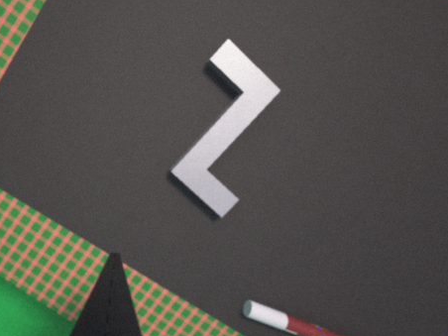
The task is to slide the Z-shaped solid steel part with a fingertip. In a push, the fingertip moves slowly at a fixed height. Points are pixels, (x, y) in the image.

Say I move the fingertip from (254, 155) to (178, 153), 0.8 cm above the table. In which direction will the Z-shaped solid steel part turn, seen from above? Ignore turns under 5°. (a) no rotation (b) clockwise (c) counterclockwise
b
